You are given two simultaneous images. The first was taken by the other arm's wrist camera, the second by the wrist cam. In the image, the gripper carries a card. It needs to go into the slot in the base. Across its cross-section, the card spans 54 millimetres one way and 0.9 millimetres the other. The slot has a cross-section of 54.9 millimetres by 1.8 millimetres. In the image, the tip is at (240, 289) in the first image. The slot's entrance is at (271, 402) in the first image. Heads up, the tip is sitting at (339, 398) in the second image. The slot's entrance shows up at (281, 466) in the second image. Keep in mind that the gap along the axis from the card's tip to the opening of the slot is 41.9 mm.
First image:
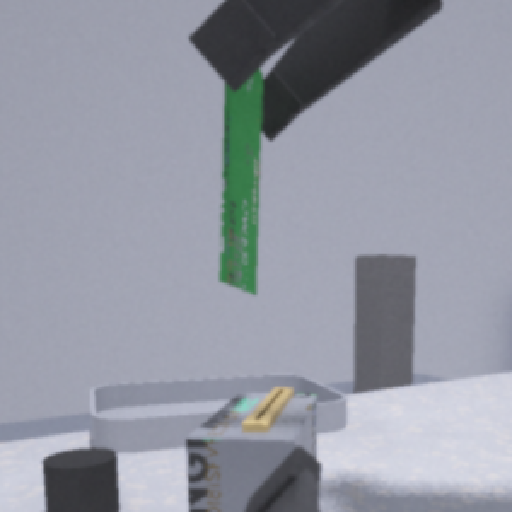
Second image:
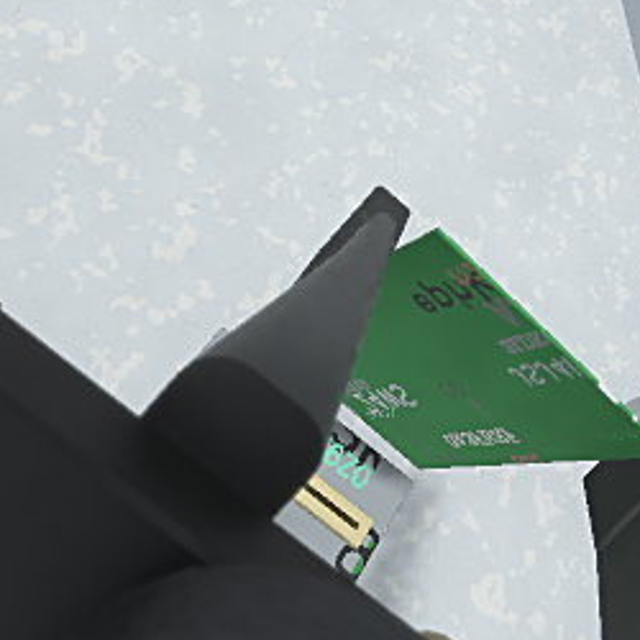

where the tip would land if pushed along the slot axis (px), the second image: (288, 424)
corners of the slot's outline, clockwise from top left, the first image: (280, 389), (284, 389), (259, 419), (254, 419)
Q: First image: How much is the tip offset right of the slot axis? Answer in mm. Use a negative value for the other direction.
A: -10.5
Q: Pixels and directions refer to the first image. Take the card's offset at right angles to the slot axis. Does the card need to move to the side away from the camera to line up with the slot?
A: Yes
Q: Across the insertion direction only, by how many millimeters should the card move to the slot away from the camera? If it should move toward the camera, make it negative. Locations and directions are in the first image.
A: +3.3 mm
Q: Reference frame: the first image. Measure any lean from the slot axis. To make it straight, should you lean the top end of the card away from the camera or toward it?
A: toward
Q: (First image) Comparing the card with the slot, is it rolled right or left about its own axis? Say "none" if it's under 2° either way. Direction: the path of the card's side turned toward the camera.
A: none
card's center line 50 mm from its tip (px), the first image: (244, 145)
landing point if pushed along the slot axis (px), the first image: (242, 404)
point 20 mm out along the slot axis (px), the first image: (270, 349)
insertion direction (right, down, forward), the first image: [-0.01, 0.99, 0.16]
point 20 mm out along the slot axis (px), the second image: (303, 458)
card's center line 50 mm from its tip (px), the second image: (443, 373)
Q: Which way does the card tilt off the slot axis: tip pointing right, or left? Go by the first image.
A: left
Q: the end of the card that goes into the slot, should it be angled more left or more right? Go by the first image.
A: right
